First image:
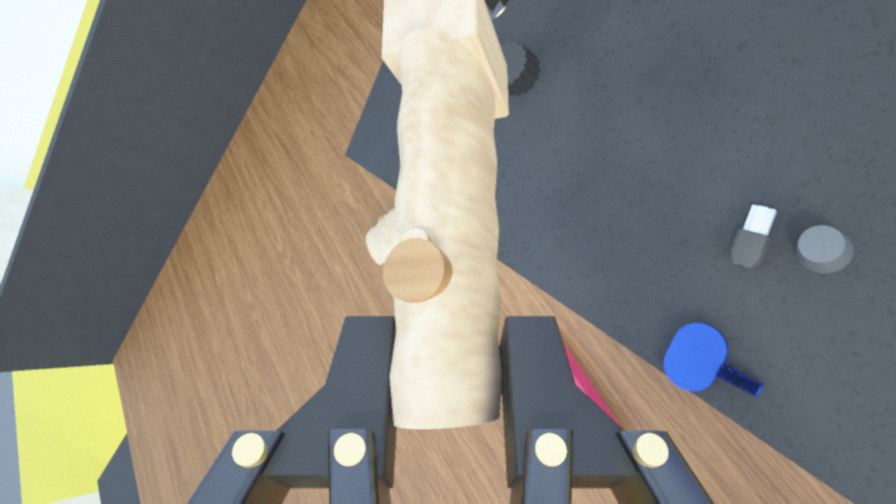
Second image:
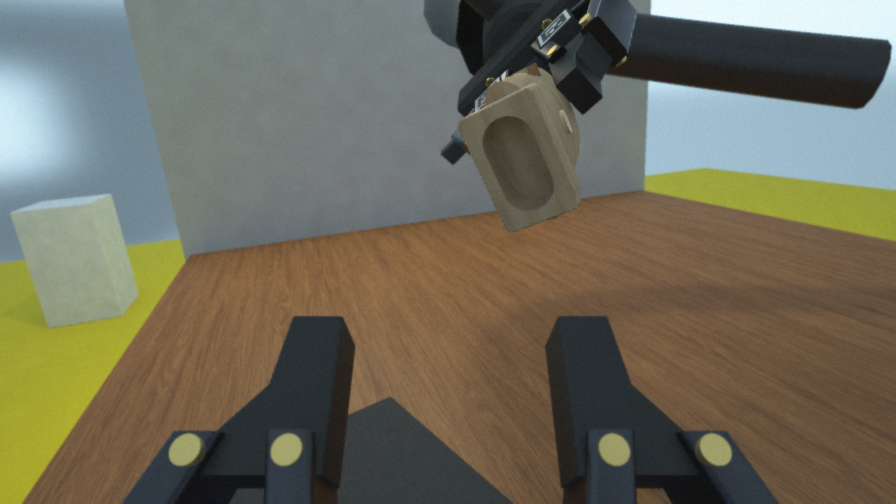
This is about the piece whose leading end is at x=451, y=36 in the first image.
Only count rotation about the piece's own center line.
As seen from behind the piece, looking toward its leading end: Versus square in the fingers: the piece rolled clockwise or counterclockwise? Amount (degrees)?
18° counterclockwise

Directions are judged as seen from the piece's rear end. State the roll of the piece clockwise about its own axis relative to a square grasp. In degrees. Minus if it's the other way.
-18

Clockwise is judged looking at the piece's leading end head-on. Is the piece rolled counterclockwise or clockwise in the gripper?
clockwise
